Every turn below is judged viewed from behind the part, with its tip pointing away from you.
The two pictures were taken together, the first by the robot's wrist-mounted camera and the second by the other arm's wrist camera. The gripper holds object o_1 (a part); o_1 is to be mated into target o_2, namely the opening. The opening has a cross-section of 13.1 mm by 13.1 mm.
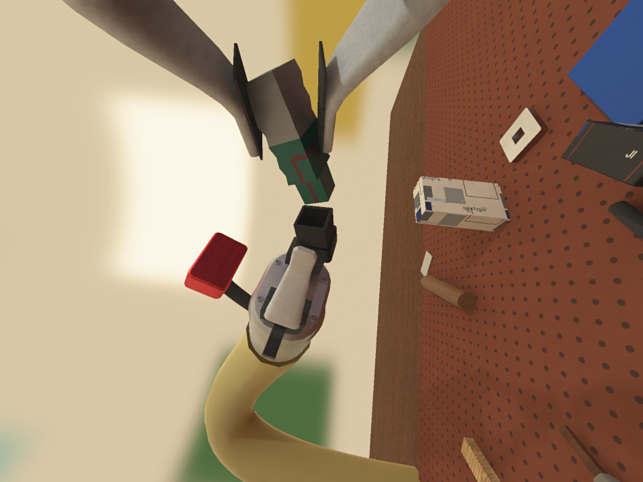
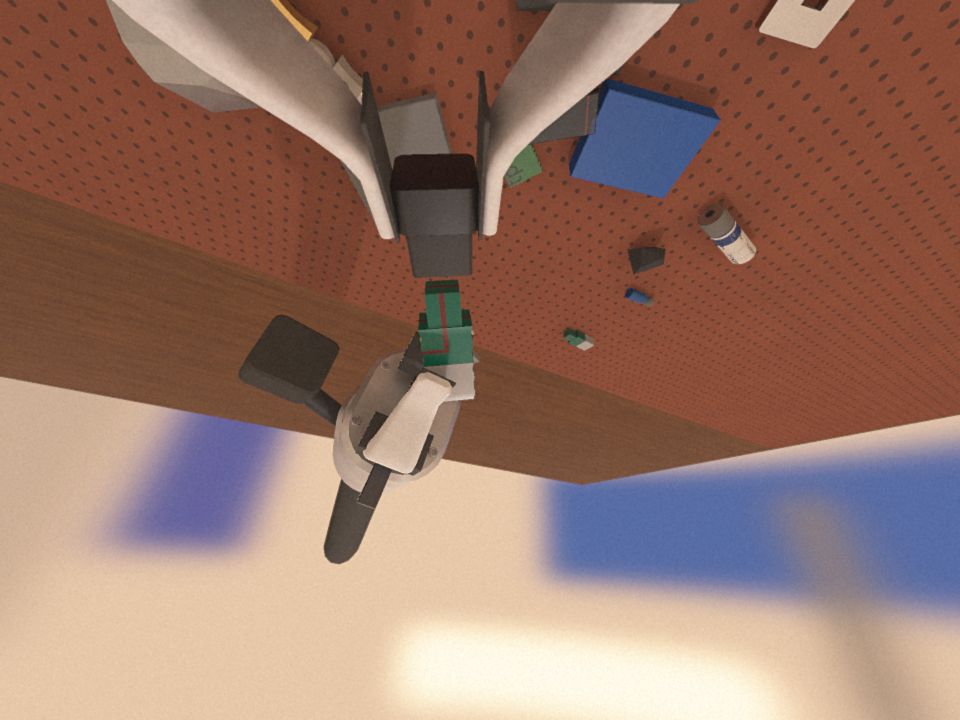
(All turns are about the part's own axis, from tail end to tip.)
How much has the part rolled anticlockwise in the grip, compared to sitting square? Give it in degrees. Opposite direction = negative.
-23.7

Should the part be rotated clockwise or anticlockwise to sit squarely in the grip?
anticlockwise

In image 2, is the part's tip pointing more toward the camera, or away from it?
toward
